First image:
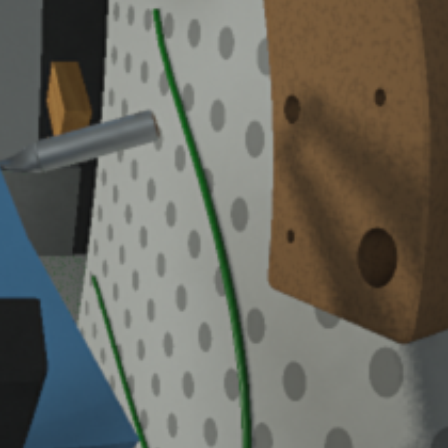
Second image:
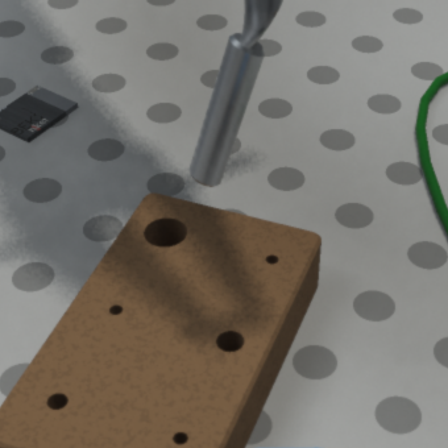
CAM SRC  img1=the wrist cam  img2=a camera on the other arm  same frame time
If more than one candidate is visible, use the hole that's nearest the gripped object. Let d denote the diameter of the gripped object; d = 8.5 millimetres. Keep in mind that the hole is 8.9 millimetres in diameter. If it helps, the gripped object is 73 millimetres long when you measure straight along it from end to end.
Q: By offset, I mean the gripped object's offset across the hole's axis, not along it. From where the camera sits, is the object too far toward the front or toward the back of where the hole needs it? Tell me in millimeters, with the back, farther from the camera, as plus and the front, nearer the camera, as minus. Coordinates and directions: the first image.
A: -7 mm

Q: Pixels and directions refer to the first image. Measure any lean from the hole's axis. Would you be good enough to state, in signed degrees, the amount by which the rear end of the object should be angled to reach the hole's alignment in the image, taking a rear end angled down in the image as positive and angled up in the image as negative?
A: -16.3°

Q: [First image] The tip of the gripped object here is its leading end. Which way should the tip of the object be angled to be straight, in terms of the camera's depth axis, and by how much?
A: Away from the camera, 16.5°

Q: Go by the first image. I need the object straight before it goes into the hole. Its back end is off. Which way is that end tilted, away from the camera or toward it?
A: Away from the camera.

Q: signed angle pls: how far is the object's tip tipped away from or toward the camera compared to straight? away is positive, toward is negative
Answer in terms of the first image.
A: -16.5°

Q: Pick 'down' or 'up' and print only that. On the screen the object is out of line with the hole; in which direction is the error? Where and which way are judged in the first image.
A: down

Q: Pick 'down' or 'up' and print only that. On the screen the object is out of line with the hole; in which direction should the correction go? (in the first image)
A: up

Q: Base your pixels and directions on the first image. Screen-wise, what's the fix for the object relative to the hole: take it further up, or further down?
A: Take it further up on the screen.
